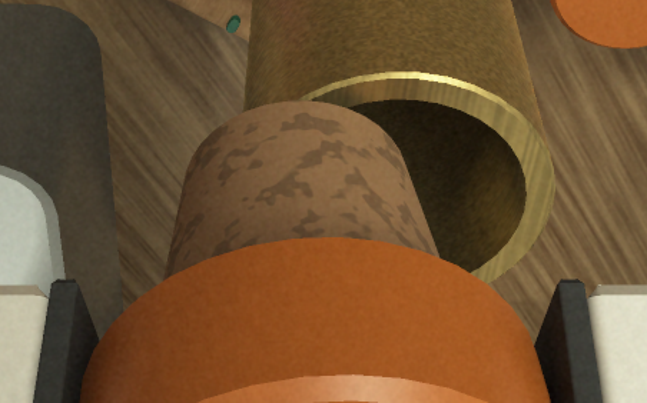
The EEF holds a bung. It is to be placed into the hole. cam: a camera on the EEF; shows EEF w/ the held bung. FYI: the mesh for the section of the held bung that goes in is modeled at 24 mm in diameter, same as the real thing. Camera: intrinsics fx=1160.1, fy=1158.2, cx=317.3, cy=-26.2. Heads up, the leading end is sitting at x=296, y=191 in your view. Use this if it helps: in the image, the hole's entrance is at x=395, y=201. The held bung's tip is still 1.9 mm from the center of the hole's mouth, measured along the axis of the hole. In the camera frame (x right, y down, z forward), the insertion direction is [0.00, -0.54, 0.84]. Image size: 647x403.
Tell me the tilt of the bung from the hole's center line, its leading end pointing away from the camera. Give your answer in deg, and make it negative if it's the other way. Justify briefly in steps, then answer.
Leading end at x=296, y=191
20 mm back along its center line: x=309, y=366
If it were straight, that would be at x=292, y=372
The difference has a component of 5.2 px towards the camera
At about 8.69 px/mm, that's 5.2 / 8.69 = 0.6 mm
Its back end leans asin(0.6 / 20) = 2° that way, so its leading end points away from the camera
So: 2

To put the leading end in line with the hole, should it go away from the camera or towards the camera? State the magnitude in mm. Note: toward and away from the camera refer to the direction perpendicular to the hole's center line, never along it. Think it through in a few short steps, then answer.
Leading end at x=296, y=191, hole at x=395, y=201
Gap along the axis ≈ 1.9 mm
Pushed straight in, it lands at x=296, y=176
Its miss has a component of 27.5 px towards the camera
Scale that way ≈ 8.0 px/mm
Offset = 27.5 / 8.0 = 3.4 mm
So: 3.4 mm away

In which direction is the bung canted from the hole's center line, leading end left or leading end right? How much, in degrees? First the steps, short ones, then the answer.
Leading end at x=296, y=191
20 mm back along its center line: x=309, y=366
If it were straight, that would be at x=292, y=372
The difference has a component of 17.7 px right
At about 13.13 px/mm, that's 17.7 / 13.13 = 1.3 mm
Its back end leans asin(1.3 / 20) = 4° that way, so its leading end points left
So: 4° left

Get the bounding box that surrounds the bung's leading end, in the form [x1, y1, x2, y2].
[183, 101, 407, 272]

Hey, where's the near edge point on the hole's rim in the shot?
x=395, y=99

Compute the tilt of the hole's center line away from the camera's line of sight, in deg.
44

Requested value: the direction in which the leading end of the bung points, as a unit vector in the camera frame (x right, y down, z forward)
[-0.07, -0.51, 0.86]

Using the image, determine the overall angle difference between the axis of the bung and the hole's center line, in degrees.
4
